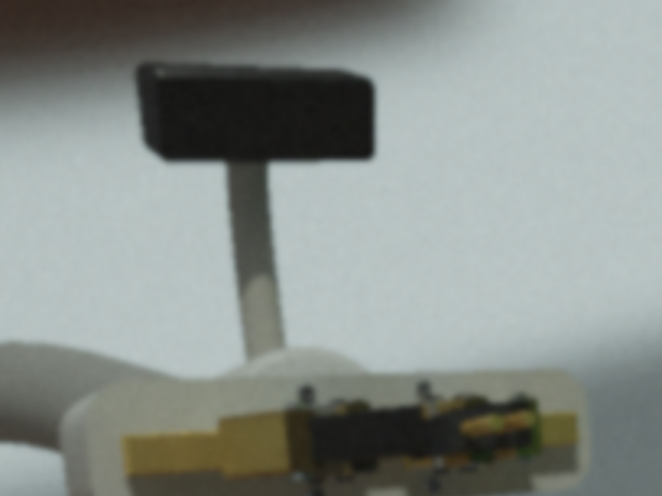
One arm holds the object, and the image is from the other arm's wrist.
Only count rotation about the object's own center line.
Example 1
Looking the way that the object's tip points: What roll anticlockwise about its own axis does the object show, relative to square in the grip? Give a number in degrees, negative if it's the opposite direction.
-4
